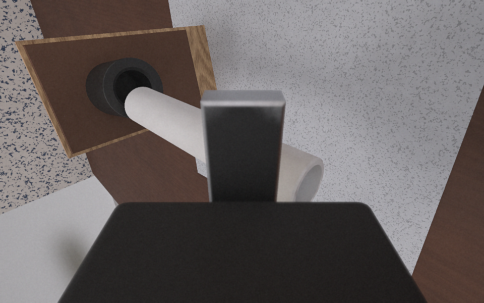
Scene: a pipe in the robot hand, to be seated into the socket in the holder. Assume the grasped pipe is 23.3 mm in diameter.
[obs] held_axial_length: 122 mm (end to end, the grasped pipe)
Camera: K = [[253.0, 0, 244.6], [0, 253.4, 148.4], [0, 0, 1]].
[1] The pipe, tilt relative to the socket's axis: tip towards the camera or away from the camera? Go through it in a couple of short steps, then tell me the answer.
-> Tip at (142, 105)
50 mm back along its center line: (189, 128)
If it were straight, that would be at (184, 109)
The difference has a component of 6.5 px away from the camera
At about 1.66 px/mm, that's 6.5 / 1.66 = 3.9 mm
Its back end leans asin(3.9 / 50) = 4° that way, so its tip points towards the camera
Answer: Towards
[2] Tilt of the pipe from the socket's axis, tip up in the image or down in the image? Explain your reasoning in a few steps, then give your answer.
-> Tip at (142, 105)
50 mm back along its center line: (189, 128)
If it were straight, that would be at (184, 109)
The difference has a component of 19.7 px down in the image
At about 1.92 px/mm, that's 19.7 / 1.92 = 10.3 mm
Its back end leans asin(10.3 / 50) = 12° that way, so its tip points up in the image
Answer: Up
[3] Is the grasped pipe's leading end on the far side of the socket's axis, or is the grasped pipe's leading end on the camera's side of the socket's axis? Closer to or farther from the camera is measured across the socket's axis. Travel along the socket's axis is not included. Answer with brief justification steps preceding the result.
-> Tip at (142, 105), socket at (135, 89)
Gap along the axis ≈ 4.0 mm
Pushed straight in, it lands at (140, 104)
Its miss has a component of 3.9 px away from the camera
Scale that way ≈ 1.54 px/mm
Offset = 3.9 / 1.54 = 2.5 mm
Answer: Far side
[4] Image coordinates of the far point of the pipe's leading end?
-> (158, 105)
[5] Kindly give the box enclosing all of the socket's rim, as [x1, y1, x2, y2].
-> [116, 69, 153, 107]
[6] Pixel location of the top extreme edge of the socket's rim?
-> (135, 70)
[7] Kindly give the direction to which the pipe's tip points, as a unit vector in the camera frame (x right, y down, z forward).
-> [-0.74, -0.35, 0.58]
